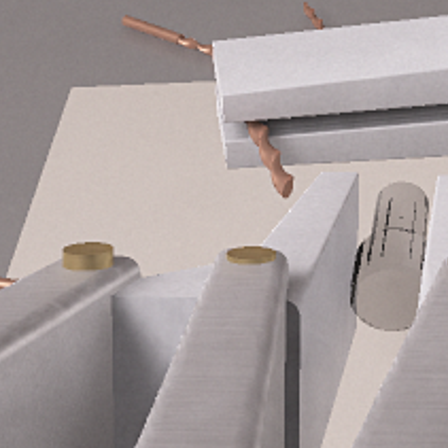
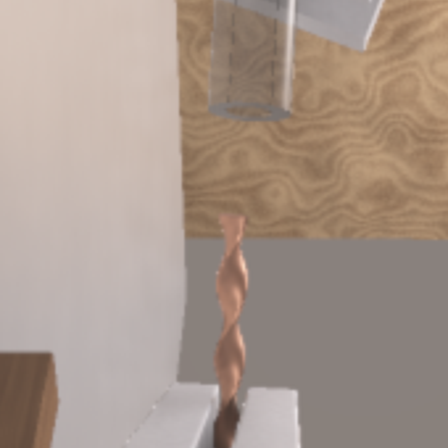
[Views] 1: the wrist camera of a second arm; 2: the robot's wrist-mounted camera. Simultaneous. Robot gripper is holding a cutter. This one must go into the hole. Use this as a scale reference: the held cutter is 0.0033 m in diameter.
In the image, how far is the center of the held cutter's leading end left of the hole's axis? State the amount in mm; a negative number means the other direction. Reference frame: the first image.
17.0

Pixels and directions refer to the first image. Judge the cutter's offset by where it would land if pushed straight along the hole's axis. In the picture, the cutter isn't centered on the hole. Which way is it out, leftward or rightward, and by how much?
Leftward, 17.0 mm

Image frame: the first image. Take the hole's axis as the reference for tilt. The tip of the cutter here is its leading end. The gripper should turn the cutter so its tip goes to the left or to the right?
So the tip goes to the left.

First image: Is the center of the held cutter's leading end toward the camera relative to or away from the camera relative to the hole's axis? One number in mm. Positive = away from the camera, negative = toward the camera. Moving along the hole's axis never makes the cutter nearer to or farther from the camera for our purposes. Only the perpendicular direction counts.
5.3

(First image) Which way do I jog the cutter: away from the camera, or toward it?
toward

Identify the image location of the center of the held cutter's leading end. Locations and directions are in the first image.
x=287, y=189

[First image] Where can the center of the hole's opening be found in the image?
x=402, y=204

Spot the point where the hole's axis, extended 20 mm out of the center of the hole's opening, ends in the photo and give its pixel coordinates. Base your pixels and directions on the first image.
x=410, y=140

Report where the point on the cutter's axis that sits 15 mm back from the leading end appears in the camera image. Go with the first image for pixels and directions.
x=265, y=143

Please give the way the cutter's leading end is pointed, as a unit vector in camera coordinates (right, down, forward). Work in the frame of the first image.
[0.39, 0.43, -0.81]

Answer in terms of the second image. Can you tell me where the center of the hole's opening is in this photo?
x=249, y=112

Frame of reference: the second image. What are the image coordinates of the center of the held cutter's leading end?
x=233, y=215

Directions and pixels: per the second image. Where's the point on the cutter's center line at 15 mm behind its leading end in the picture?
x=229, y=355

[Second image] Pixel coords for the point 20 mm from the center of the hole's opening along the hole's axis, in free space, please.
x=235, y=328

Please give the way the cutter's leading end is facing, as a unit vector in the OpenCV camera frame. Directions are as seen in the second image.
[0.05, -0.97, -0.25]

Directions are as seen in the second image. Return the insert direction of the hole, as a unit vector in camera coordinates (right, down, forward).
[0.05, -0.99, 0.13]

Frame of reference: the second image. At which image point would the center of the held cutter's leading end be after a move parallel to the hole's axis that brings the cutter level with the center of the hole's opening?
x=237, y=150

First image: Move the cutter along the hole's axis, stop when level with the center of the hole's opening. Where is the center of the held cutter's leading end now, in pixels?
x=281, y=212

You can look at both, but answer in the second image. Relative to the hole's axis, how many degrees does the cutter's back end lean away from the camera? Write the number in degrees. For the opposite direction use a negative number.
22

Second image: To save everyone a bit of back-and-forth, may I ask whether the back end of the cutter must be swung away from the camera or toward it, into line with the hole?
Toward
